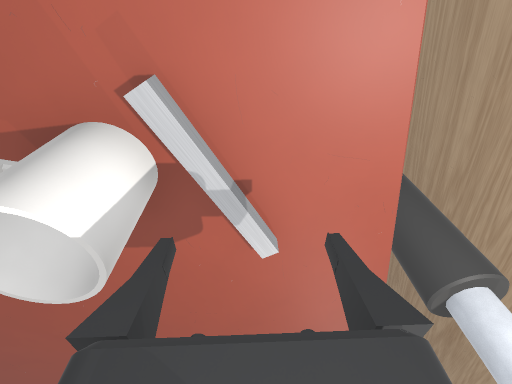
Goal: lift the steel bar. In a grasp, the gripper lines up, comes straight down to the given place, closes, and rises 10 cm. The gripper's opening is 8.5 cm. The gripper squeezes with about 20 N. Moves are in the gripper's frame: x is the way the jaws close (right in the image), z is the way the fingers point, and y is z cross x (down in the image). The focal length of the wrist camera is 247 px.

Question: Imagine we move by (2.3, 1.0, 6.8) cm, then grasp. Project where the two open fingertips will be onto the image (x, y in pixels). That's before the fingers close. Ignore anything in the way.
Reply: (225, 187) and (329, 185)

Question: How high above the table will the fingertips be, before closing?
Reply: 0.9 cm

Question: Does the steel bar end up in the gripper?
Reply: No
